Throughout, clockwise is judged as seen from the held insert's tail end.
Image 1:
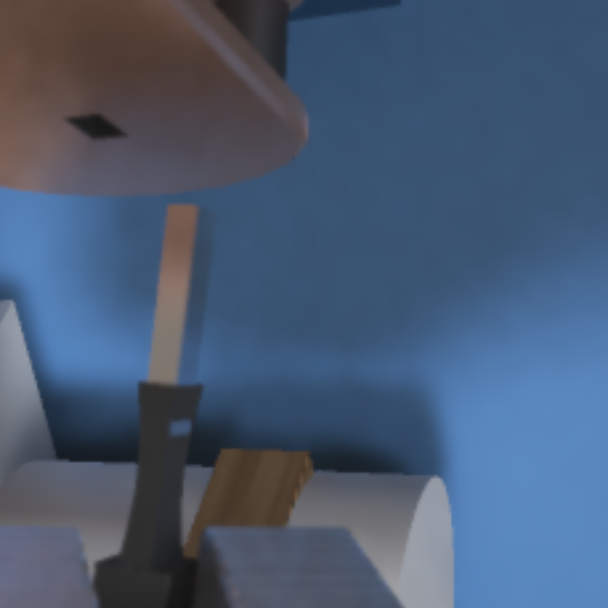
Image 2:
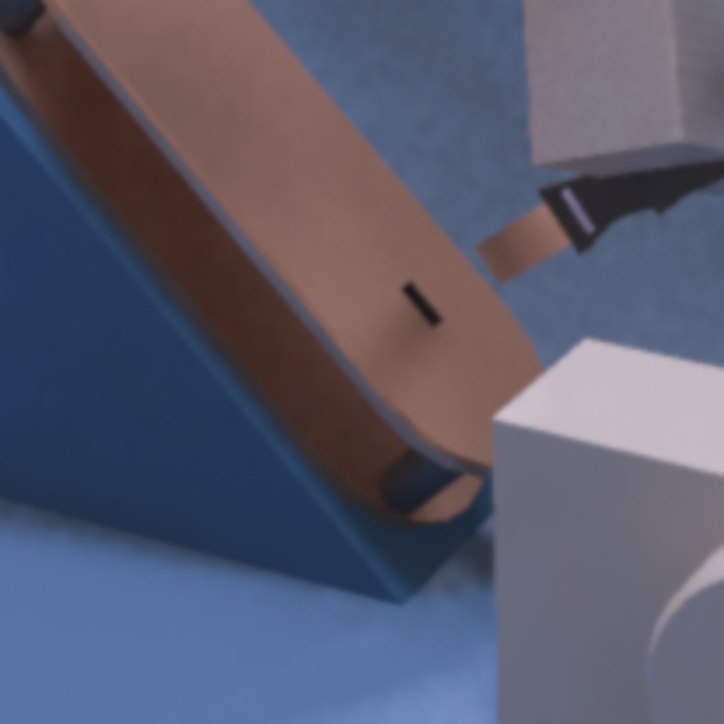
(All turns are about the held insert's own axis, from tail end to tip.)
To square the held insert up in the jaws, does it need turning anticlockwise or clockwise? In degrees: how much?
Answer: 26° clockwise

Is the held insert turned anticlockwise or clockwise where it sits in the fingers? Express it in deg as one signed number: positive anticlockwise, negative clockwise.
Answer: 26
